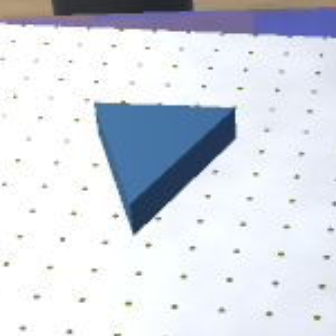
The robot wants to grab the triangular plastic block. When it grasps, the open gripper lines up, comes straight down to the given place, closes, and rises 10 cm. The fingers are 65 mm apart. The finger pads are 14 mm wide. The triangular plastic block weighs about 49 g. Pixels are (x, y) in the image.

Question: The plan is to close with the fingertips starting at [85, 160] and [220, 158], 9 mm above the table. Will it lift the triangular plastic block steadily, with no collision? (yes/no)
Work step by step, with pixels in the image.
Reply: Way in: clear.
The fingers overlap it by 10 mm from their tips.
Width at the pads: 47 mm
Once gripped, the pads press on it about 25° from head-on.
Weight: about 49 g
Center of mass: [154, 151], 7 mm horizontally from the middle of where it's gripped
The pads can hold that.
Answer: yes
